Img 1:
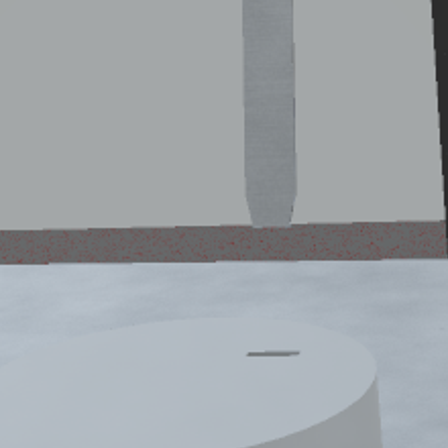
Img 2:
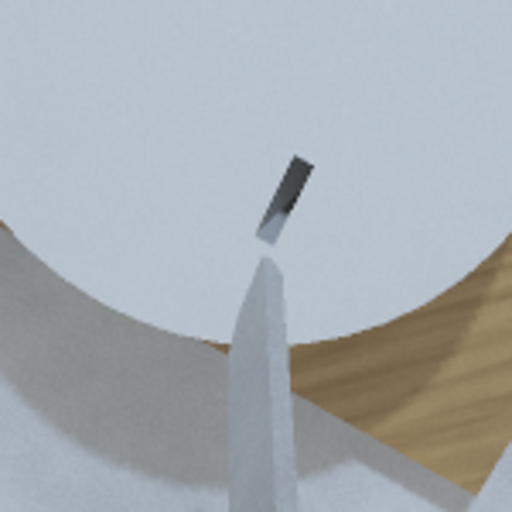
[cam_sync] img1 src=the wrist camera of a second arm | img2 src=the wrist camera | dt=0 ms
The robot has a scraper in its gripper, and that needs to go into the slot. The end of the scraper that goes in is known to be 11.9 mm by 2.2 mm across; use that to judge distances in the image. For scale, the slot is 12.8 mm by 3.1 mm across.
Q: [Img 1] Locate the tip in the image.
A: [271, 227]
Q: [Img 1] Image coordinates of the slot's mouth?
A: [273, 353]
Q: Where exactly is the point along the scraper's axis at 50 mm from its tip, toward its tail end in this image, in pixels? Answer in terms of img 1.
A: [267, 19]
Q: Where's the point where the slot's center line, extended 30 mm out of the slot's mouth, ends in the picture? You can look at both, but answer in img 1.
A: [261, 231]
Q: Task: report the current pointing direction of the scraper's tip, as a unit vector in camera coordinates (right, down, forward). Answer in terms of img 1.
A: [0.01, 1.00, -0.09]
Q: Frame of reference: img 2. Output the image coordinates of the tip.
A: [254, 287]
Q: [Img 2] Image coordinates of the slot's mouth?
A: [283, 201]
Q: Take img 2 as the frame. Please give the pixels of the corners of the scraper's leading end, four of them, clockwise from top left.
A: [262, 254], [271, 257], [245, 319], [237, 316]
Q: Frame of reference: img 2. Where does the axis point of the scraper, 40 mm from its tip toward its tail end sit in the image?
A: [259, 457]
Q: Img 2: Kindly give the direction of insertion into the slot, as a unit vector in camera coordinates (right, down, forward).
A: [0.23, -0.37, 0.90]
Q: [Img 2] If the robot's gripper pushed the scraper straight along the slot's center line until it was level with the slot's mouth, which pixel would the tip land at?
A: [309, 225]
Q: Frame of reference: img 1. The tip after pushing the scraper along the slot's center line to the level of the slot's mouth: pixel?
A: [282, 347]
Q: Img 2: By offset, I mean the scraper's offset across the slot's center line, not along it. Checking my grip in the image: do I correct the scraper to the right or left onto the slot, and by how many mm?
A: Left, 4 mm
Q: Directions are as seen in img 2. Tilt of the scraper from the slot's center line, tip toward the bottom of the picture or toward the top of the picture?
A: up
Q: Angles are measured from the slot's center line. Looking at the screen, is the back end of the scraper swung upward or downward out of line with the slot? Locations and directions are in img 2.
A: downward
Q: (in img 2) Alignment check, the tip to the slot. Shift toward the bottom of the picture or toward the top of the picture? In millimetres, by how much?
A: up, 3 mm
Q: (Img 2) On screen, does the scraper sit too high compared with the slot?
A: No
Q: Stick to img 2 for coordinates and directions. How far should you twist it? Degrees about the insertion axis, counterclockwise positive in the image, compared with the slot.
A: -4
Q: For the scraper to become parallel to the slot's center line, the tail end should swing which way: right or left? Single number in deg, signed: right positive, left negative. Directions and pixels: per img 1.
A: -4
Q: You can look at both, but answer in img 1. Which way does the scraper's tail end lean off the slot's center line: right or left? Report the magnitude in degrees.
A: right, 4°
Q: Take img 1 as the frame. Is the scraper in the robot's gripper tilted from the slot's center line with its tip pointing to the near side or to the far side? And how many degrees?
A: near side, 17°
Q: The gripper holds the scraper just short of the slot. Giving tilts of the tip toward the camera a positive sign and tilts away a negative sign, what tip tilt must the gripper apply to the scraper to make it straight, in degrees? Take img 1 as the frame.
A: -17°
